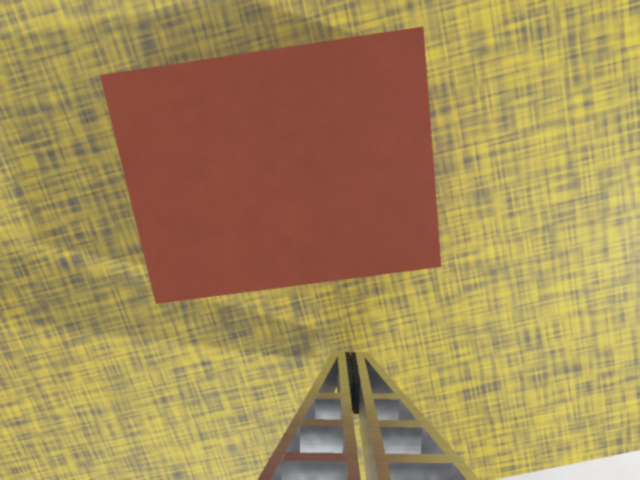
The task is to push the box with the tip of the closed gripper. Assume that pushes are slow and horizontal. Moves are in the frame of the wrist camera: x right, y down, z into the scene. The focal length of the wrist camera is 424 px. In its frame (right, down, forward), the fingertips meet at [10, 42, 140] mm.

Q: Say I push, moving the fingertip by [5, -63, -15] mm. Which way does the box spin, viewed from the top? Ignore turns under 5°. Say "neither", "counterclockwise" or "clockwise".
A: counterclockwise

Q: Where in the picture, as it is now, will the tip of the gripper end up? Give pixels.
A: [370, 167]

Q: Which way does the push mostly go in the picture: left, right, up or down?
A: up

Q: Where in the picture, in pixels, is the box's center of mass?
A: [283, 171]

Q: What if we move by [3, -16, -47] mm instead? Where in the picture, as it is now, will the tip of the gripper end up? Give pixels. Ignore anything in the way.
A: [379, 357]

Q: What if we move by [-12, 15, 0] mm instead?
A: [313, 413]
